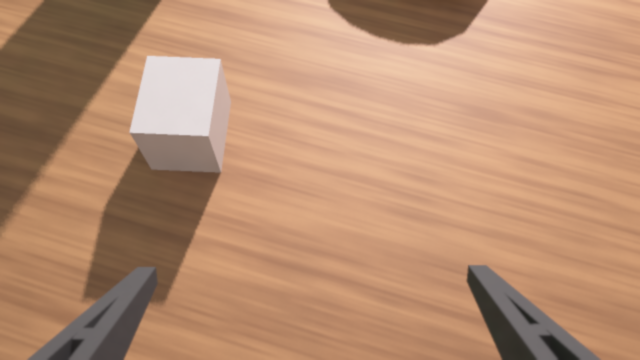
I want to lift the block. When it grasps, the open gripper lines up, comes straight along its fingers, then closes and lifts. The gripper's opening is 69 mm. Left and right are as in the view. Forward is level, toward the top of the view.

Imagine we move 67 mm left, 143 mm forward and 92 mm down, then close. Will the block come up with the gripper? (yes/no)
no

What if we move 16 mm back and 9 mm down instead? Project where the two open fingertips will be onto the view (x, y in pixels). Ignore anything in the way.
[157, 353] and [465, 351]

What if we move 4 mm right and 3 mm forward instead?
[177, 260] and [483, 258]
